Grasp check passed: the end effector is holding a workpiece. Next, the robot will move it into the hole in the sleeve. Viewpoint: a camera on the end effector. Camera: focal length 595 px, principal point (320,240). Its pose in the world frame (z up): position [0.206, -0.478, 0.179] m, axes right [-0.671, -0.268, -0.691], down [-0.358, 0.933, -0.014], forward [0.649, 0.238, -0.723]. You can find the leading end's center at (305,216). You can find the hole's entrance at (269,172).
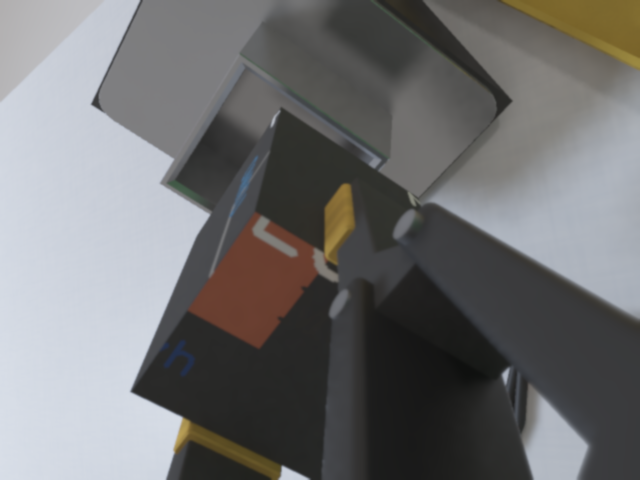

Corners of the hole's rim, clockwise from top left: (243,70), (373,160), (291,256), (172,182)
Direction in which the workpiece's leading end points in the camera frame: [0.00, -0.45, 0.89]
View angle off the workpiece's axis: 24 degrees
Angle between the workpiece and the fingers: 0 degrees
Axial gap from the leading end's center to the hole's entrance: 2.78 cm
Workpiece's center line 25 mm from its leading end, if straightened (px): (293,262)
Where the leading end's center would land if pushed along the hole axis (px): (316,175)
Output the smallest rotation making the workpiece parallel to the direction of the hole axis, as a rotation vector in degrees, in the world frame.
[-6, 4, -8]
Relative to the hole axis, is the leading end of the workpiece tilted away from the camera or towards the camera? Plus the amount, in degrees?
10 degrees away
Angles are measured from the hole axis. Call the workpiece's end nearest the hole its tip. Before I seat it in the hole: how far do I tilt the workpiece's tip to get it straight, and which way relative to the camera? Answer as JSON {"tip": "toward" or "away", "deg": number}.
{"tip": "toward", "deg": 10}
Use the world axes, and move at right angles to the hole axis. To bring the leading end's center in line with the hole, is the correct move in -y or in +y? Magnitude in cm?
0.35 cm +y
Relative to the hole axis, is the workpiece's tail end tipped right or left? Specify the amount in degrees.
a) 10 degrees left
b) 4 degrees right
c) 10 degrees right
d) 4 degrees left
b
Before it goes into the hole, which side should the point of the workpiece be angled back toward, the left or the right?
It should be angled back toward the right.
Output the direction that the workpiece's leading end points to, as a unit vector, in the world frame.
[0.74, -0.21, -0.64]
